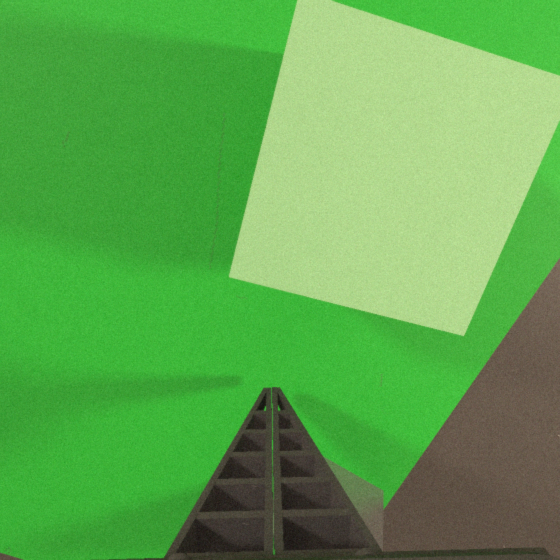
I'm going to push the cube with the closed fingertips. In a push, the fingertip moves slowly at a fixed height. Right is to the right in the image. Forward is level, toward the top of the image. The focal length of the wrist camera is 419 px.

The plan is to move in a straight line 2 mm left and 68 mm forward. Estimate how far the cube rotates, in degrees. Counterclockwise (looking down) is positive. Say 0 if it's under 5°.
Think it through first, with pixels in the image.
The push goes from (271, 392) to (264, 206).
In the image, it goes mostly up.
The center of mass is at (363, 175). Projected to the push's height, it's at (350, 171).
The push's line passes left of the center of mass.
Pushing up, left of the center of mass, turns it clockwise.
Answer: -18
